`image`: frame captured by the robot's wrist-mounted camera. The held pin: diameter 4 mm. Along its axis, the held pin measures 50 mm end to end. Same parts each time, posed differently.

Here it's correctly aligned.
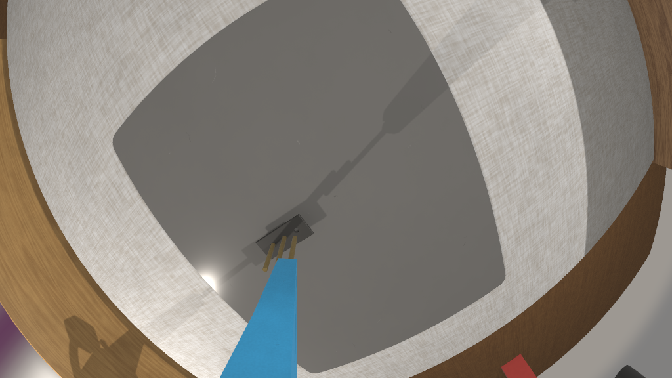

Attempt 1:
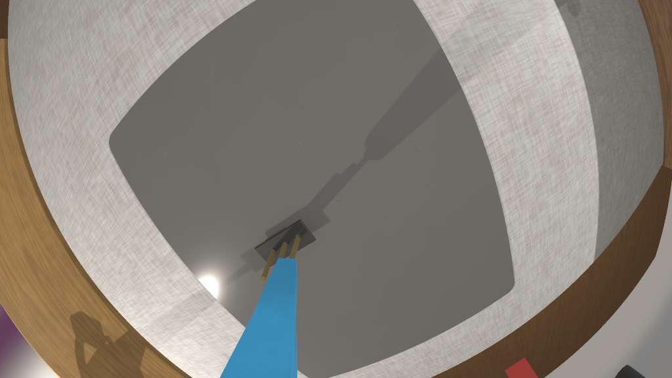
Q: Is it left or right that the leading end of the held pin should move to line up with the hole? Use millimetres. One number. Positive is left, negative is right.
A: 0.6
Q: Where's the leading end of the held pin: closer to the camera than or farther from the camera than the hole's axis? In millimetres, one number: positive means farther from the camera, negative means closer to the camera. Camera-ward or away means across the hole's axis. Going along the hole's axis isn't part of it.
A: 1.0
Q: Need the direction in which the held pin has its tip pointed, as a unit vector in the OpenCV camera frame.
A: [-0.01, -0.31, 0.95]

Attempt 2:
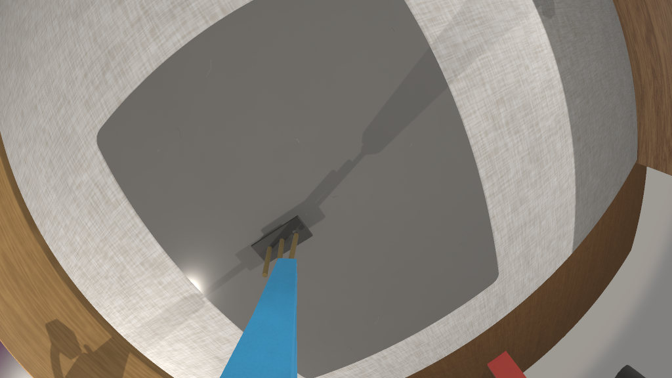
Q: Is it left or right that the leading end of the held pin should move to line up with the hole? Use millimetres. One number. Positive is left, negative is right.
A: 1.3
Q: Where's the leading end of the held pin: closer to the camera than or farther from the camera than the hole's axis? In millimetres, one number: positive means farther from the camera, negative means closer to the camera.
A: 0.1
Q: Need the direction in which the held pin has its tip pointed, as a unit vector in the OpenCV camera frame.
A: [-0.04, -0.37, 0.93]

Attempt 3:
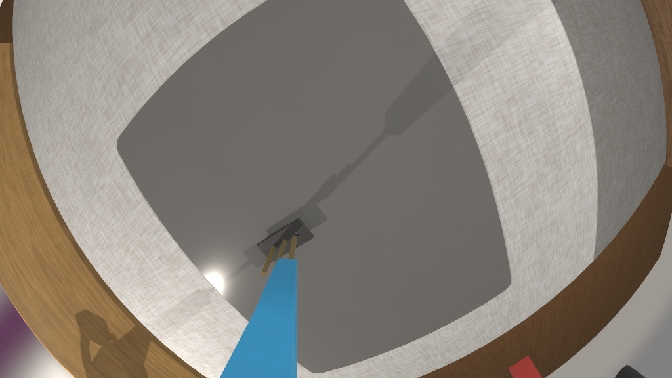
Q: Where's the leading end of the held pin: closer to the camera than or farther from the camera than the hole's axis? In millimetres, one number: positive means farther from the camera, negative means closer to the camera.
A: -2.7
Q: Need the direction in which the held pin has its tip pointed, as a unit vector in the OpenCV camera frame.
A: [-0.07, -0.32, 0.95]

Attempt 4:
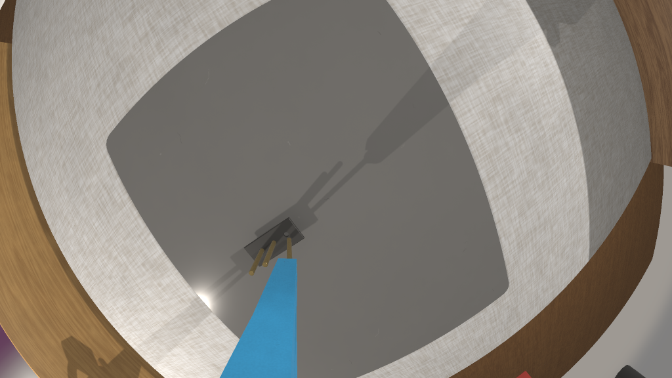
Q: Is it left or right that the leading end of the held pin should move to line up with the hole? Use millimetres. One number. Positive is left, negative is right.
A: 3.4
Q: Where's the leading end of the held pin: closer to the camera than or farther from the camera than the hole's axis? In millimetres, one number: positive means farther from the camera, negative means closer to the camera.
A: 2.6
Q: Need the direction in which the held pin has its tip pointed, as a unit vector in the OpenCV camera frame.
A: [-0.19, -0.27, 0.94]

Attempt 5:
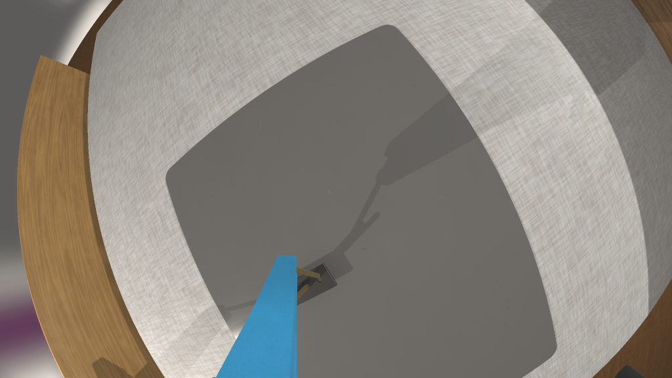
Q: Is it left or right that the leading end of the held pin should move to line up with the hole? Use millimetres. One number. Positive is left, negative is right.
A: 0.6
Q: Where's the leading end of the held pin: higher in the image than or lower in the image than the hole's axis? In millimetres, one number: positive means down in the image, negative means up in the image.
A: -5.5
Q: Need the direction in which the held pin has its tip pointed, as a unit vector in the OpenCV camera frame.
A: [0.41, 0.40, 0.82]

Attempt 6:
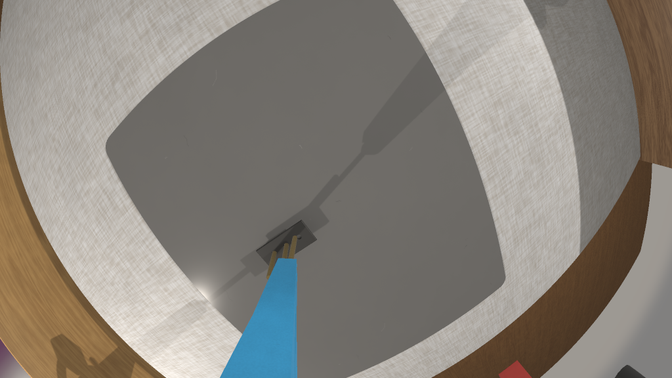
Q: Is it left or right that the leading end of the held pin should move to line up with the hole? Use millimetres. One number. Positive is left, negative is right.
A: -3.3
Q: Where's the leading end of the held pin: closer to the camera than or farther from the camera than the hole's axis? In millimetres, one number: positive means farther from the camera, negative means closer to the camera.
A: -1.4
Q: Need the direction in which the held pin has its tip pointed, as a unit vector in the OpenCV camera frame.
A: [-0.07, -0.32, 0.95]

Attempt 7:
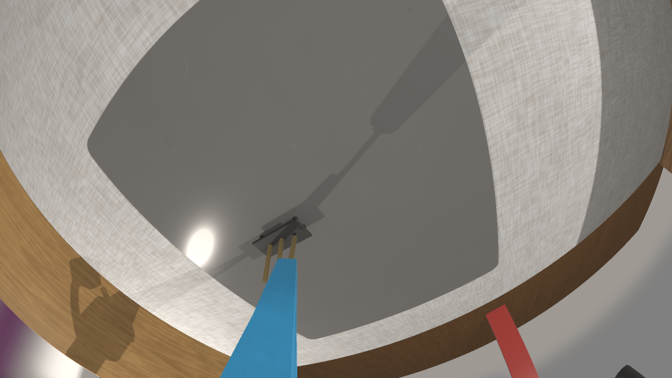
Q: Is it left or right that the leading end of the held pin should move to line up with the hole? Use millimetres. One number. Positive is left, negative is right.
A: 1.3
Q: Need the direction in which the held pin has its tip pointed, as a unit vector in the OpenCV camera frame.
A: [-0.07, -0.32, 0.95]
